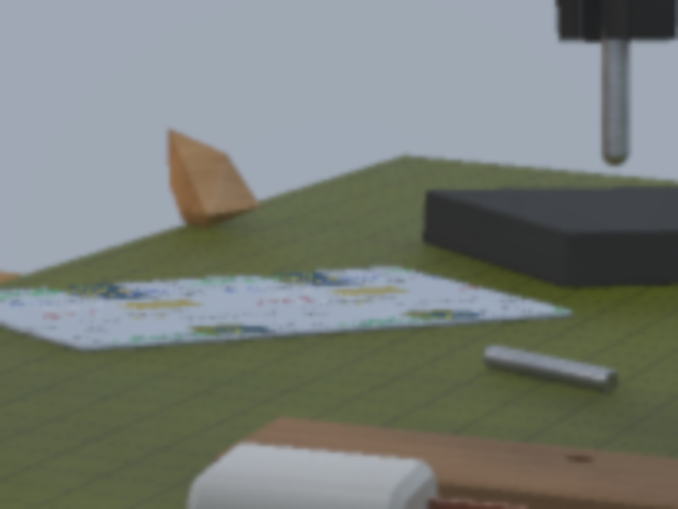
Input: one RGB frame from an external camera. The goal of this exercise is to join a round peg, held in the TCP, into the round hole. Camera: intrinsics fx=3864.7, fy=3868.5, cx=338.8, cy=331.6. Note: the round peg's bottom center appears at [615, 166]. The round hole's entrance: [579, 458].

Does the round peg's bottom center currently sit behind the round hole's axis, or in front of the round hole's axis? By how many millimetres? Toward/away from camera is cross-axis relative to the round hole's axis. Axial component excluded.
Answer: Unclear from this view: probably between 12 mm in front and 0 mm. A closer look or another angle would help.
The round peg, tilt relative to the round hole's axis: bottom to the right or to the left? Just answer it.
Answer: right
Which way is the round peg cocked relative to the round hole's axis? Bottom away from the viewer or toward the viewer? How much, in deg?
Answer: Hard to tell from this view: probably between 23 degrees toward and 6 degrees away. I'd look again from closer, or from another side.
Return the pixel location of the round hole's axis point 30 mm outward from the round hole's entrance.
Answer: [590, 286]
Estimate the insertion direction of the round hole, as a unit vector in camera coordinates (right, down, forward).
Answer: [-0.05, 0.98, 0.17]
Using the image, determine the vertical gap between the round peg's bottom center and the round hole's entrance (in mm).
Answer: 51
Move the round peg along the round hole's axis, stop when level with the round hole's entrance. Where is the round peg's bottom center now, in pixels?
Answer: [596, 461]
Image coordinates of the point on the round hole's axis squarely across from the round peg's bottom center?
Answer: [598, 163]
